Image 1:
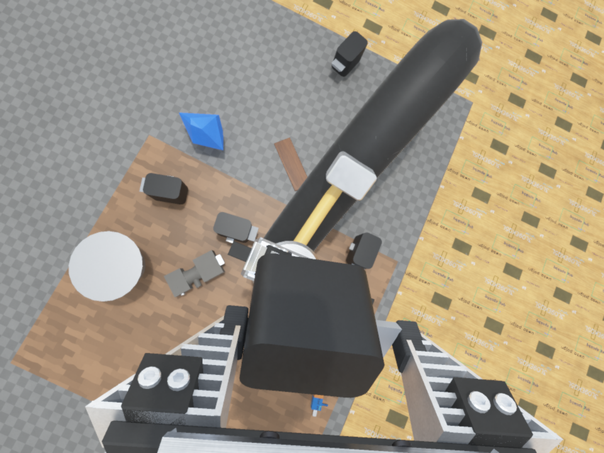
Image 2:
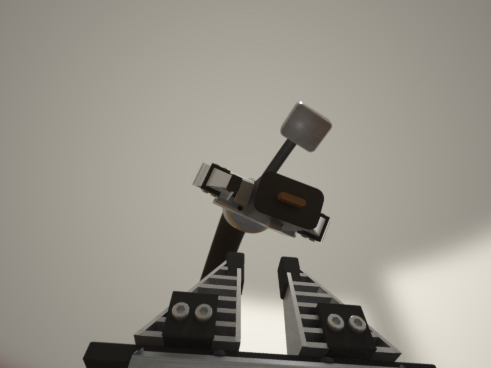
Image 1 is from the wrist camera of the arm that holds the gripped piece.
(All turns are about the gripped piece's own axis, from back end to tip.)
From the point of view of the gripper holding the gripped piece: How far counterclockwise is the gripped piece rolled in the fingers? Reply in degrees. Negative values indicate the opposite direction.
-5

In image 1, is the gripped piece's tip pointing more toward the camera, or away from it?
Away

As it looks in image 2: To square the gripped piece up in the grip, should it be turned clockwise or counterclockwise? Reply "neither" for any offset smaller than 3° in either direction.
Clockwise
